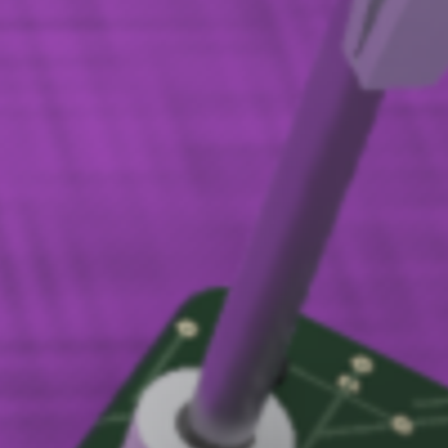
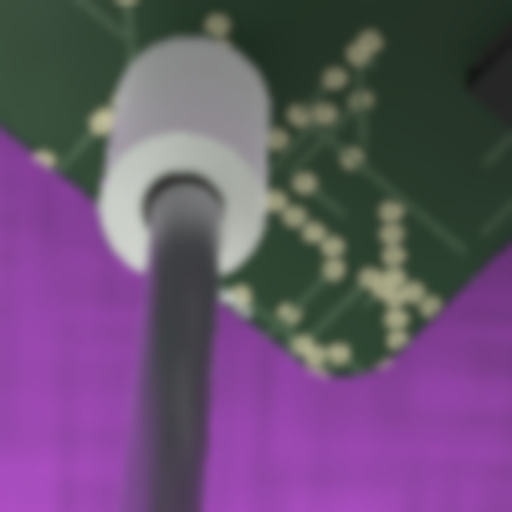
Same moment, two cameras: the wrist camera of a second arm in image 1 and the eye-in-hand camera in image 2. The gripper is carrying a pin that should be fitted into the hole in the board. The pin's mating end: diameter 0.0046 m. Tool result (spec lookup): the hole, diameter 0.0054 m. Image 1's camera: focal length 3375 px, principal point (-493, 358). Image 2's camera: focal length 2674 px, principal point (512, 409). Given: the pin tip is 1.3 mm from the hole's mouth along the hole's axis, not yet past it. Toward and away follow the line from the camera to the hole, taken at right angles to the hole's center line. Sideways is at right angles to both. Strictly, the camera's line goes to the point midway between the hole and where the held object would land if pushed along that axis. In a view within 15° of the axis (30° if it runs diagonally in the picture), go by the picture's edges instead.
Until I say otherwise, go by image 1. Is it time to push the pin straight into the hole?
Yes. It's lined up and straight, so guide it straight in.

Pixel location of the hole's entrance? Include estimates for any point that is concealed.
(215, 428)

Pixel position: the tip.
(221, 418)

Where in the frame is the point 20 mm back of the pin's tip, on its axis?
(300, 208)

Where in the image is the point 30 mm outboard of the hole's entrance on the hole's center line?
(337, 102)

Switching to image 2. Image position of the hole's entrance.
(183, 209)

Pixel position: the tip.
(186, 217)

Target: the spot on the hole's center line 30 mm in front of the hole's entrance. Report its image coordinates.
(160, 440)

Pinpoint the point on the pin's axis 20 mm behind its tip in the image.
(173, 365)

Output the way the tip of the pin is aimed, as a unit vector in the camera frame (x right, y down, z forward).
[-0.07, -0.48, 0.87]

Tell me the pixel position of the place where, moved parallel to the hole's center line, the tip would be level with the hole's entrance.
(187, 209)

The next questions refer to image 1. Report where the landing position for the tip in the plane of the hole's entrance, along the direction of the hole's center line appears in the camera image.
(217, 431)

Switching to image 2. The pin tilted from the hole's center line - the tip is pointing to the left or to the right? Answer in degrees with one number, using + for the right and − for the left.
0
